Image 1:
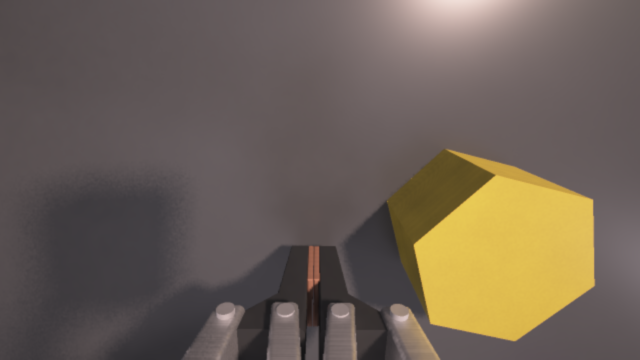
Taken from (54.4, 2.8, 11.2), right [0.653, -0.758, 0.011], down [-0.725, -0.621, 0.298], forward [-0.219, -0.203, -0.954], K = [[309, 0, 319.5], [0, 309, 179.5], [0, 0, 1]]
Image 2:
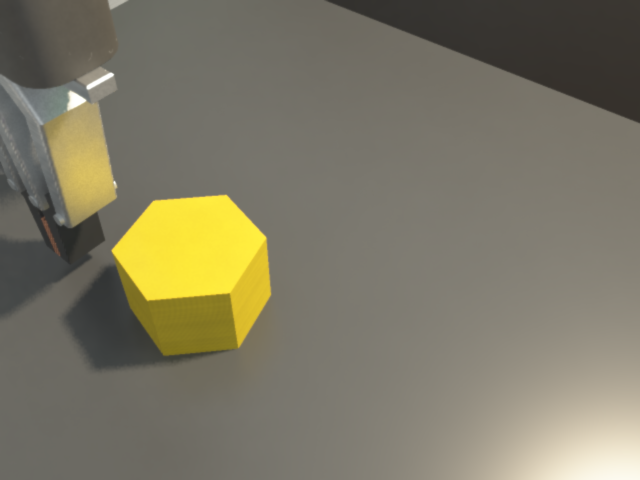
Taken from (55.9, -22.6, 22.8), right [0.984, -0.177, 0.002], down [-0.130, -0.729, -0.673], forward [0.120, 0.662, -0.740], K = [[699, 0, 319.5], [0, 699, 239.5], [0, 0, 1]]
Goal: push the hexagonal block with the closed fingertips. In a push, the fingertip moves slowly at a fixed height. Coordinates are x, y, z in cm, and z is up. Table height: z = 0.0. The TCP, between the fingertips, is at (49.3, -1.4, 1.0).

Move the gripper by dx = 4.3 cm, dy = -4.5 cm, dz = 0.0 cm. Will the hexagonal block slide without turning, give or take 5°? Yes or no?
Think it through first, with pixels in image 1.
The push goes from (313, 266) to (476, 258).
In image 1, it goes mostly right.
The center of mass is at (476, 237). Projected to the push's height, it's at (466, 227).
The push's line passes below the center of mass.
Pushing right, below the center of mass, turns it counterclockwise.
Answer: No

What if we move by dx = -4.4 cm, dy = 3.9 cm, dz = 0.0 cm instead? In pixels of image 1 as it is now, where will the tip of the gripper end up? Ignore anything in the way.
(163, 285)

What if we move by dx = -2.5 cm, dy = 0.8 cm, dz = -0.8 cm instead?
(261, 284)

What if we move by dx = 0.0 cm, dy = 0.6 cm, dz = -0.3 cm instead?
(301, 253)
